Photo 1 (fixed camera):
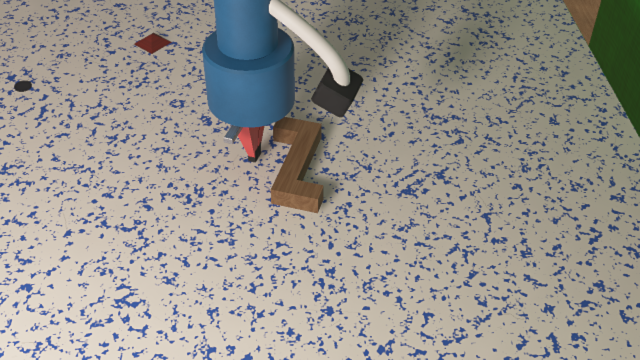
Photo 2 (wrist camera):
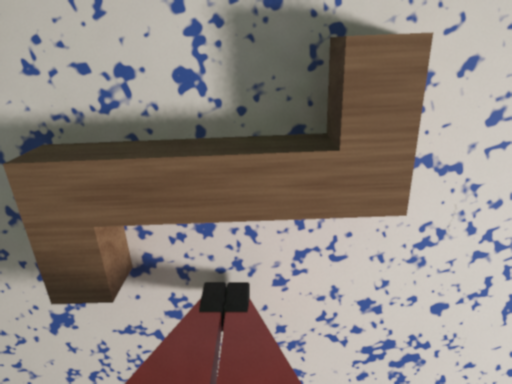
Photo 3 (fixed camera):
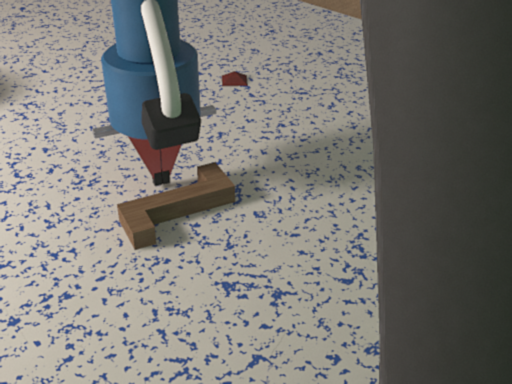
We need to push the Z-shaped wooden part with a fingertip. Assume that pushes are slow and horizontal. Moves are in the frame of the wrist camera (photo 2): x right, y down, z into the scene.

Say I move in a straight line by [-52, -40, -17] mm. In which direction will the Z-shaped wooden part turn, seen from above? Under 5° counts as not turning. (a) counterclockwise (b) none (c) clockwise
c

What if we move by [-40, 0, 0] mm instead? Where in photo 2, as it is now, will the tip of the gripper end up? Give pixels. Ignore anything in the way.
[112, 290]
